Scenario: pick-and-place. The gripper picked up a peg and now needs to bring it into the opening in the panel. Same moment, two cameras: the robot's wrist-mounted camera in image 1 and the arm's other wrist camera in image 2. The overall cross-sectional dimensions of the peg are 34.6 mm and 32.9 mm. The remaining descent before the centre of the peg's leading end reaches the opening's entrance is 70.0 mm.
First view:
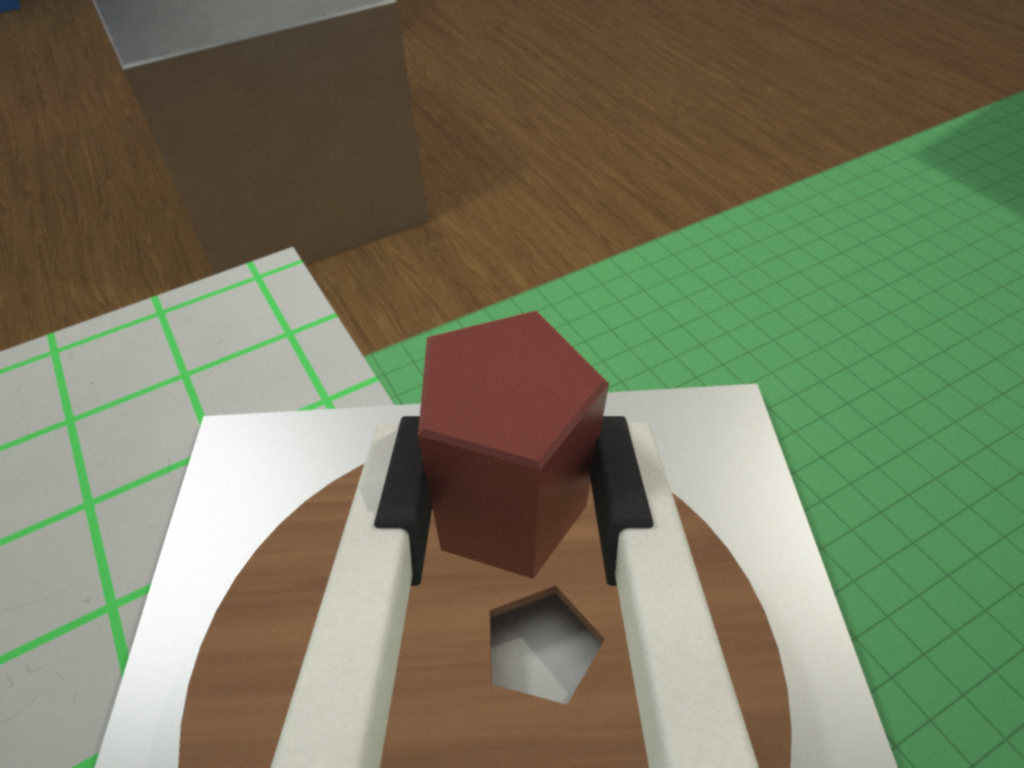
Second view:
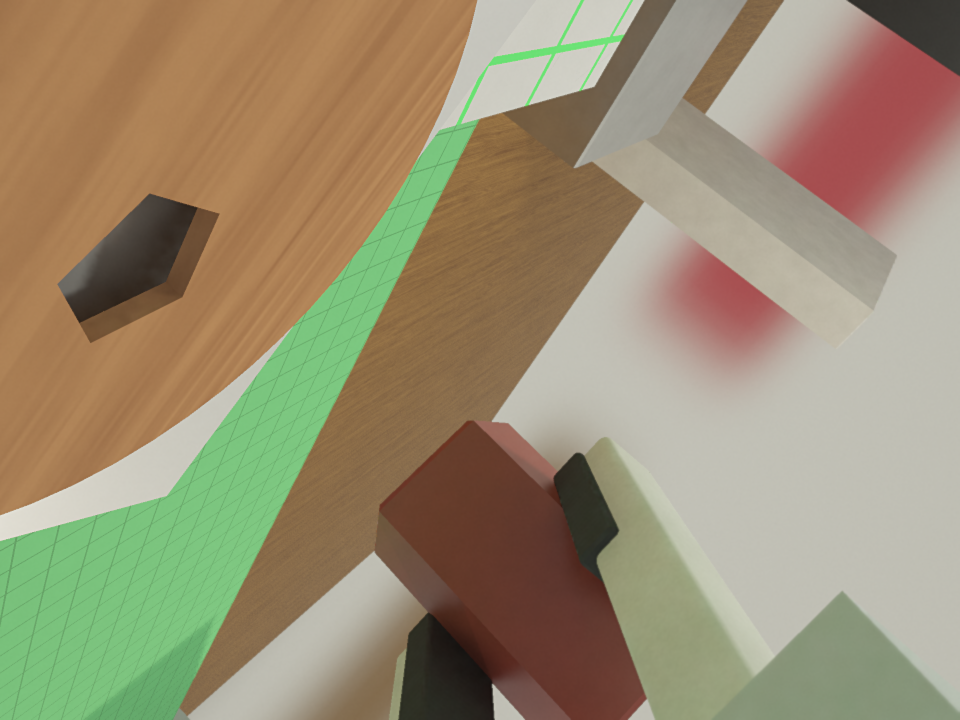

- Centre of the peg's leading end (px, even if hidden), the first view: (507, 508)
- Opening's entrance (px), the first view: (541, 642)
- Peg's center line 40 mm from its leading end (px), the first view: (506, 411)
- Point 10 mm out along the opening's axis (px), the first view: (541, 629)
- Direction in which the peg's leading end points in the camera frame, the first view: [0.00, 0.59, 0.81]
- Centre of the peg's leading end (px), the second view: (434, 477)
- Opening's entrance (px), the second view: (143, 267)
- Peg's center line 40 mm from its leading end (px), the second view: (596, 644)
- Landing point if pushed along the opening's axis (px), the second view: (175, 241)
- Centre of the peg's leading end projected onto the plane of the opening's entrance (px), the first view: (517, 631)

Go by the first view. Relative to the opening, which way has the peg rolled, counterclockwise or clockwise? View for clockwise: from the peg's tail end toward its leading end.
Clockwise

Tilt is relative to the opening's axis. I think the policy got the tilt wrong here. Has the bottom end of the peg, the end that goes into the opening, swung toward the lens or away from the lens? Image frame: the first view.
away

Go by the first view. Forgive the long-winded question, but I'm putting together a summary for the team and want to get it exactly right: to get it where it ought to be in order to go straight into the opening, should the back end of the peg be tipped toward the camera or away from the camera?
Away

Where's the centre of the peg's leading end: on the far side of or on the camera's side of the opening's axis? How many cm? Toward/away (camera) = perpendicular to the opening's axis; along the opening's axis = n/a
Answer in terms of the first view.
Far side, 0.4 cm

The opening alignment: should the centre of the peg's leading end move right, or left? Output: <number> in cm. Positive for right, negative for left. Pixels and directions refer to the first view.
+0.7

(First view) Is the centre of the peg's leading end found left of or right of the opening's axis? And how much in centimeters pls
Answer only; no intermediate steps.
Left, 0.7 cm

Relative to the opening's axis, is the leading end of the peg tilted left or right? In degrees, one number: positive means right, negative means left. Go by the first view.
-2

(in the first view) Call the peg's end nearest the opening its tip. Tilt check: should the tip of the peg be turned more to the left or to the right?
right
